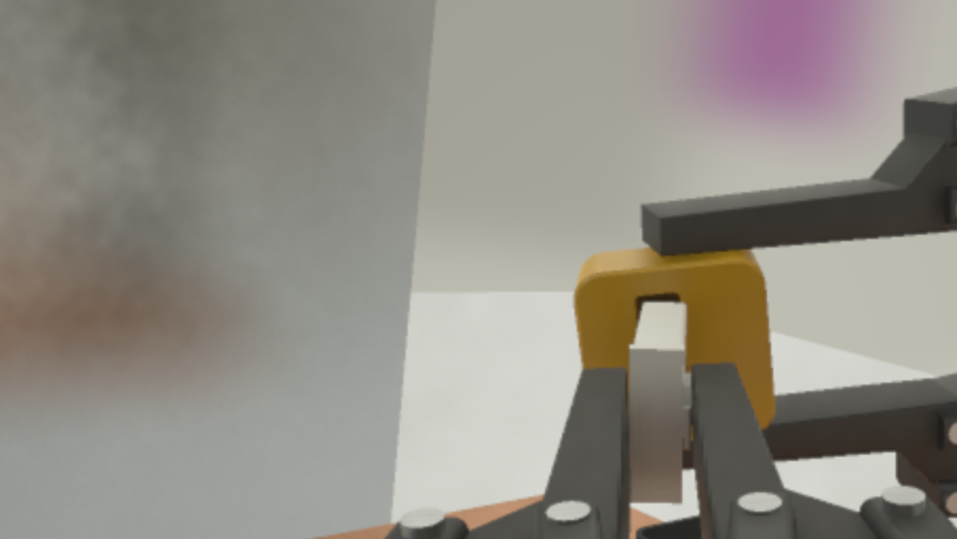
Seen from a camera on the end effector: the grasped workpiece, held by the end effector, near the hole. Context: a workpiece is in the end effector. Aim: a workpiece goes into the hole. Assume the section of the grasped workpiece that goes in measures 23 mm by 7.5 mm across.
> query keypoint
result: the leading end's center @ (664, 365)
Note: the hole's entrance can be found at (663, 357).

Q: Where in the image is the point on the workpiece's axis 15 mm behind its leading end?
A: (660, 394)

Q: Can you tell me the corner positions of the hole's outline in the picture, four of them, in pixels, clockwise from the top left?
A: (633, 296), (679, 291), (692, 416), (648, 421)

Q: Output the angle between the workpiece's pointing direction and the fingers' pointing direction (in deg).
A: 3

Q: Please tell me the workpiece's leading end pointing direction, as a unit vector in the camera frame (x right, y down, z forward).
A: [0.01, -0.30, 0.95]

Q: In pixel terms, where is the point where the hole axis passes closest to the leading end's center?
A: (664, 365)

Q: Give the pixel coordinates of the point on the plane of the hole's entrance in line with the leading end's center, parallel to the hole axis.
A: (663, 358)

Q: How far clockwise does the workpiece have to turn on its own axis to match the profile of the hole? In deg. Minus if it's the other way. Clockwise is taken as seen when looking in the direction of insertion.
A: -7

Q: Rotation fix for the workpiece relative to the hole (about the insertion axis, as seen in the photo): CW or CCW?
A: CCW

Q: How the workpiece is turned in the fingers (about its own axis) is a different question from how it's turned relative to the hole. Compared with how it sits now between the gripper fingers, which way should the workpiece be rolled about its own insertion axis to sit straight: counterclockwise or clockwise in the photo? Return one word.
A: counterclockwise

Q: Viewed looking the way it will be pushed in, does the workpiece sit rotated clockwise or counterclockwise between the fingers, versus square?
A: clockwise

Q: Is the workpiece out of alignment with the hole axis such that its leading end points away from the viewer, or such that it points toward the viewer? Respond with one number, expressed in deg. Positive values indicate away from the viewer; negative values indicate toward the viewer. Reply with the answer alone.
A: 0

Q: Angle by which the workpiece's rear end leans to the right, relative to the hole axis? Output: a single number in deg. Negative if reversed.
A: -3

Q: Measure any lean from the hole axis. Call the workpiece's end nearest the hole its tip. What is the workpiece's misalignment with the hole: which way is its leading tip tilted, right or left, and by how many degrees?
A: Right, 3 degrees
